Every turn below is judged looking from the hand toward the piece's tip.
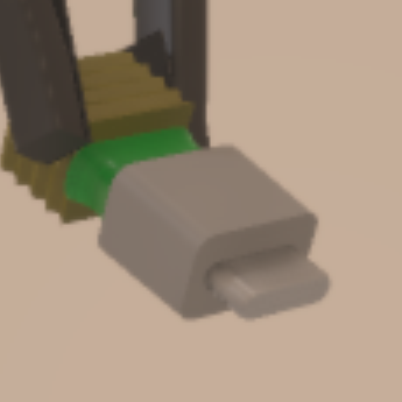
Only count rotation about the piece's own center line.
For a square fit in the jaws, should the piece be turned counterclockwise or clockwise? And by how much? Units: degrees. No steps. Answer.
27.1 degrees counterclockwise
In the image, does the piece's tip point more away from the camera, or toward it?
toward
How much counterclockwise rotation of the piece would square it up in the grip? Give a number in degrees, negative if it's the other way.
27.1
